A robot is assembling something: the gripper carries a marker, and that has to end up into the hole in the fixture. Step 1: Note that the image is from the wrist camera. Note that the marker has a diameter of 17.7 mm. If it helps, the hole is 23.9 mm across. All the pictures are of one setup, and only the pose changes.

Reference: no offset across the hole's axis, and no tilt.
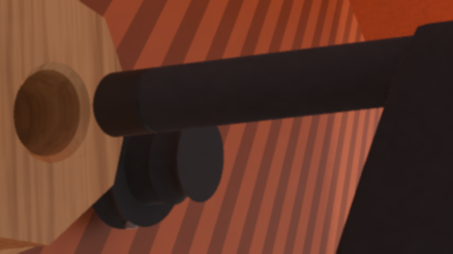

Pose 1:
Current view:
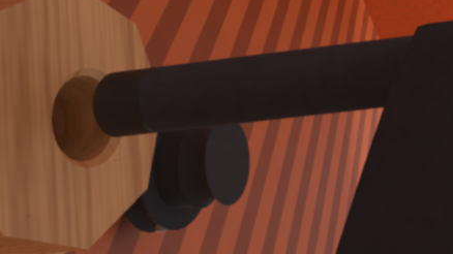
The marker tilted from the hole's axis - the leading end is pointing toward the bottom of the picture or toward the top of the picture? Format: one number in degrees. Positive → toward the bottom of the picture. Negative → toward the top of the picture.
-1
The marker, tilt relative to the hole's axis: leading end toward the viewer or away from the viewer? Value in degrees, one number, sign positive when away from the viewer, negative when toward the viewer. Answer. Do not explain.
-1
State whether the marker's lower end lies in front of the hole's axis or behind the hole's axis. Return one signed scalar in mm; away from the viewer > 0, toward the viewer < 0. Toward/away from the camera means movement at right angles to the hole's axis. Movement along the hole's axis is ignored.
-2.9

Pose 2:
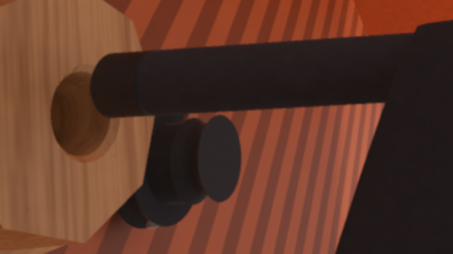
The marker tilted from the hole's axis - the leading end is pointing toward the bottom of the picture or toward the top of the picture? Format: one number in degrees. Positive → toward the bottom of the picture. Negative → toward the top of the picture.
-3
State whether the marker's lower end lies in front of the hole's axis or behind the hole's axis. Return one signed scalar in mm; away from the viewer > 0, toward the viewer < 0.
-5.4

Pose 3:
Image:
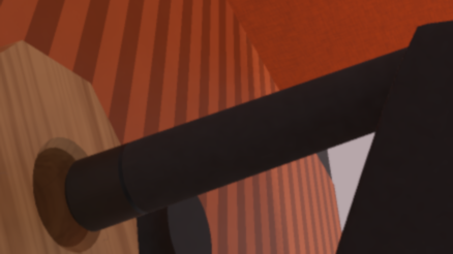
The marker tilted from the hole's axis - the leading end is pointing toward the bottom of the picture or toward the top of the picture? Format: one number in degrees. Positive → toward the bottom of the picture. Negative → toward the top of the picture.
0
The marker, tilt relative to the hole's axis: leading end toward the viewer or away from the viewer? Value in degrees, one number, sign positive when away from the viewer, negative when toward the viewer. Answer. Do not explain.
0
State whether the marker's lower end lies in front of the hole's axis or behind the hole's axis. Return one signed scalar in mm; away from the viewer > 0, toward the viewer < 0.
1.7

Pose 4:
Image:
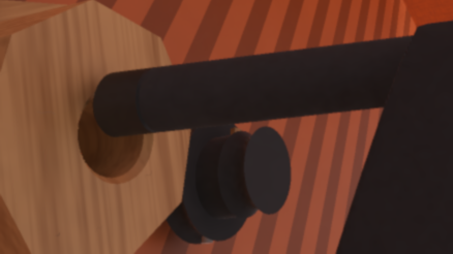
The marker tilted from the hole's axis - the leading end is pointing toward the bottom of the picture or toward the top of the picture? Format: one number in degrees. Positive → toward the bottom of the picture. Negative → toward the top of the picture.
-4
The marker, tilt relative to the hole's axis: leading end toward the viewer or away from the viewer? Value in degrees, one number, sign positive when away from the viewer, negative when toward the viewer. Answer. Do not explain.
-6
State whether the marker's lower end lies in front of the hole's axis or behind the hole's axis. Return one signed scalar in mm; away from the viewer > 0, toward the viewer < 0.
-3.9
